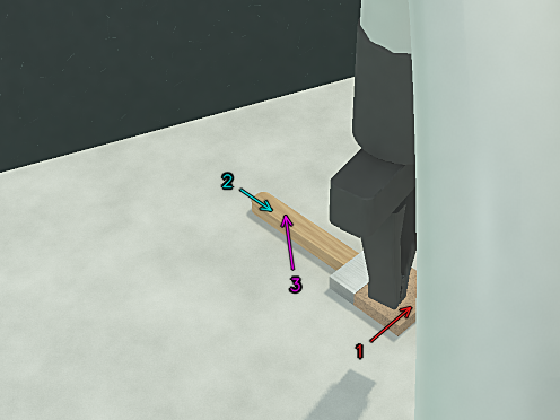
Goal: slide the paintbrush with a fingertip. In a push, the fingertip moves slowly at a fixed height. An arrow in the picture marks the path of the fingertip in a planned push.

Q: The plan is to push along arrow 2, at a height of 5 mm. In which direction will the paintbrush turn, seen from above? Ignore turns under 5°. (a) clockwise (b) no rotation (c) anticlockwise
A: b
